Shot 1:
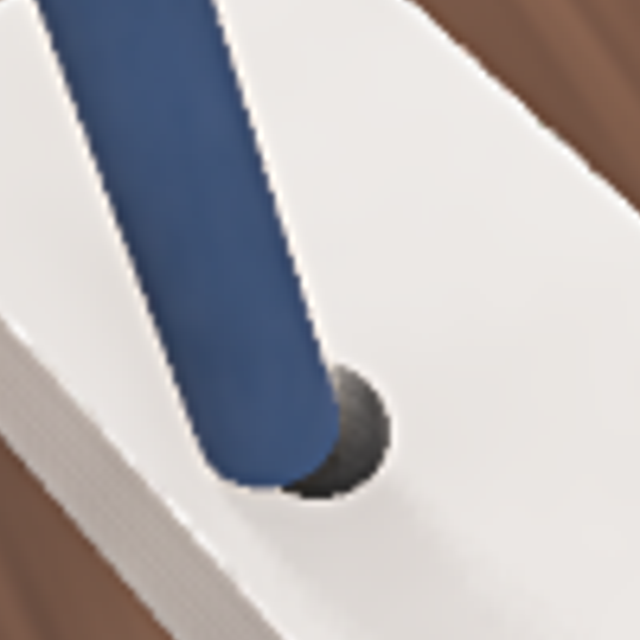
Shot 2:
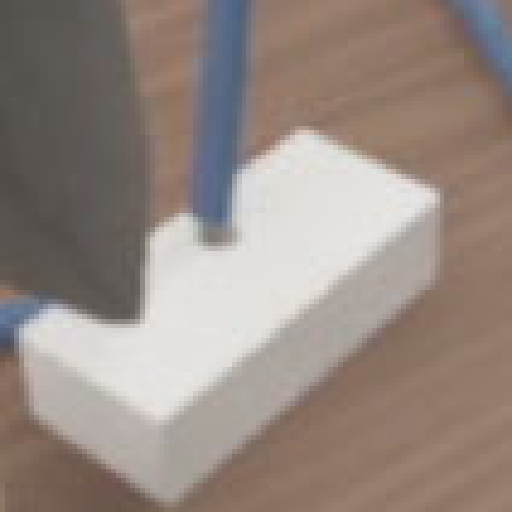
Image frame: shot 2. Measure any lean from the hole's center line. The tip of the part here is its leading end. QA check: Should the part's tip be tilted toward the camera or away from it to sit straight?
The tip should be tilted 11° away from the camera.
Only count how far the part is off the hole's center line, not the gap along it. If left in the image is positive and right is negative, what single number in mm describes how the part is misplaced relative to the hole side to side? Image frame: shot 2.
+2 mm
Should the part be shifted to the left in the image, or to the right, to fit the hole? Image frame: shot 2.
It should be shifted to the right.
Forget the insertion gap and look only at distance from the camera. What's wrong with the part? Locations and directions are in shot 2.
Too far from the camera.
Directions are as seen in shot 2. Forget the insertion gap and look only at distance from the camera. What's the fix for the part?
Move it toward the camera.
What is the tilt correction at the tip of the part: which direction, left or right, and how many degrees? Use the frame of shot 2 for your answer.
Right, 7°
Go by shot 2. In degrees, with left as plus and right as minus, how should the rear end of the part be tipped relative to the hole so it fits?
+7°
